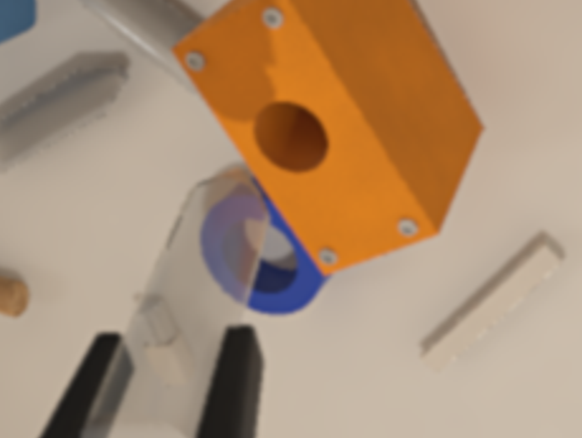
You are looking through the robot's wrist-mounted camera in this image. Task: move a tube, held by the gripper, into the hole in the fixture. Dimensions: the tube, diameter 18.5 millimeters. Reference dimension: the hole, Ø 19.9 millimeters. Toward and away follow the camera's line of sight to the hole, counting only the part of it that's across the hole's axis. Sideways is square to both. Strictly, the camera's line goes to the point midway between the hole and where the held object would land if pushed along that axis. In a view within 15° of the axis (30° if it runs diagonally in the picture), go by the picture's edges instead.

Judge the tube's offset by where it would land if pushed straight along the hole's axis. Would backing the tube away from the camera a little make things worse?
No

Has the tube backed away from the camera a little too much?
No

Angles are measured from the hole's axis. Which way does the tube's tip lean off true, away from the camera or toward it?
Away

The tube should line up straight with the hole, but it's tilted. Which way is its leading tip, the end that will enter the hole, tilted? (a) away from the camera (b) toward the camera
a

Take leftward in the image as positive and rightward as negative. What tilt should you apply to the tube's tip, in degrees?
-9°

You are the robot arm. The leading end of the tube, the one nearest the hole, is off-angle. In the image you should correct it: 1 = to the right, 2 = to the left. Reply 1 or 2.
1

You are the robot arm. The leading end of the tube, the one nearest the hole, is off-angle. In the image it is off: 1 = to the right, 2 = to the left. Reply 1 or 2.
2

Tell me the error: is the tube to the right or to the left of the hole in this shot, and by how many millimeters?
To the left, 3.5 millimeters
